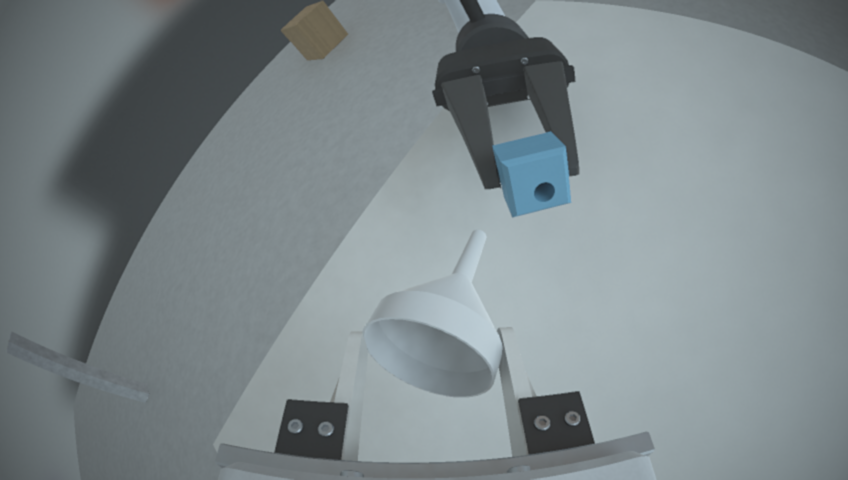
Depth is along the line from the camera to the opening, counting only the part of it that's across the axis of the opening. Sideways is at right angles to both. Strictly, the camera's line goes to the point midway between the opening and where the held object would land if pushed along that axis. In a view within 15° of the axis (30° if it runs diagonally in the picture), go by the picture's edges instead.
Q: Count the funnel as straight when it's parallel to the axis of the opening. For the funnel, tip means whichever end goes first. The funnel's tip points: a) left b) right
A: b

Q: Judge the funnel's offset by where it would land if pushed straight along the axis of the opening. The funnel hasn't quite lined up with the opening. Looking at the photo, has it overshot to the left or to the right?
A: It has overshot to the left.

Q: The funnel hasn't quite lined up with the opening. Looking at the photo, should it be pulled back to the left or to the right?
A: It should be pulled back to the right.

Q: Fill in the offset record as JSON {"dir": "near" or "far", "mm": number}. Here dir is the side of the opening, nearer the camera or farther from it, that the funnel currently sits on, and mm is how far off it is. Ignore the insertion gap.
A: {"dir": "far", "mm": 6.8}

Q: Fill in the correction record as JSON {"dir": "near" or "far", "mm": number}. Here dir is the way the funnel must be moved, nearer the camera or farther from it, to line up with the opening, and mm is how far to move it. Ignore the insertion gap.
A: {"dir": "near", "mm": 6.8}
